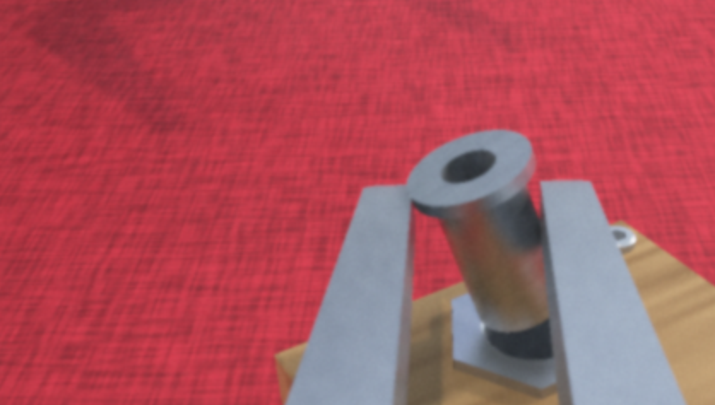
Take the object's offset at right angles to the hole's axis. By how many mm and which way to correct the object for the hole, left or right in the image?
2 mm right
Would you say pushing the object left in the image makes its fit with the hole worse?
Yes
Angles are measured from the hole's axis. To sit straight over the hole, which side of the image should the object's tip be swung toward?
Left
